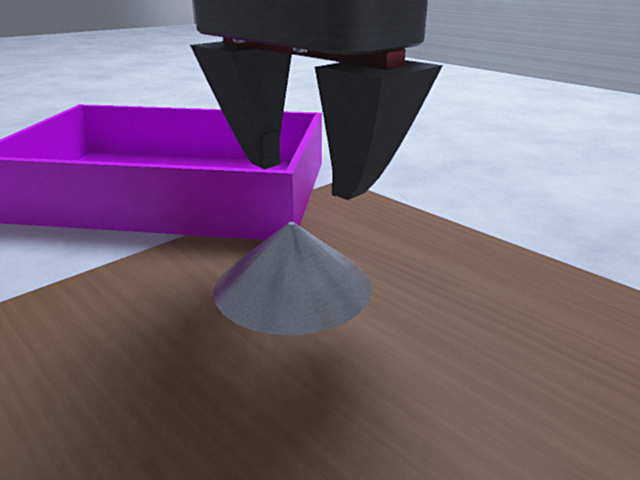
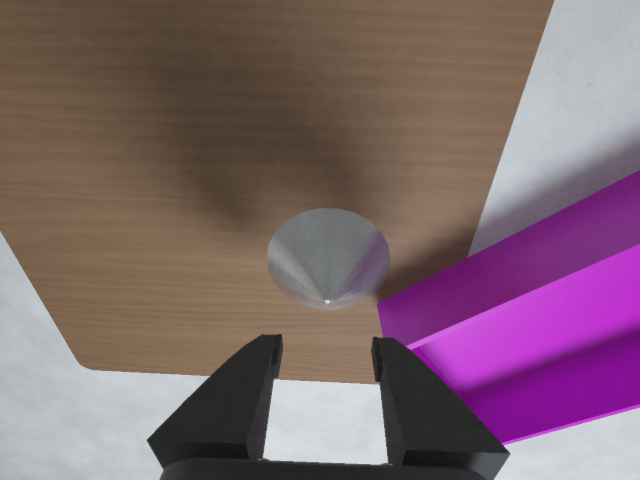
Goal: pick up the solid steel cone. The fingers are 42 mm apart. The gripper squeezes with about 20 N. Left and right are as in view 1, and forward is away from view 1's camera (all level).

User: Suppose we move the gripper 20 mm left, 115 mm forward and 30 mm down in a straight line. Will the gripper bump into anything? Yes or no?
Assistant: Yes
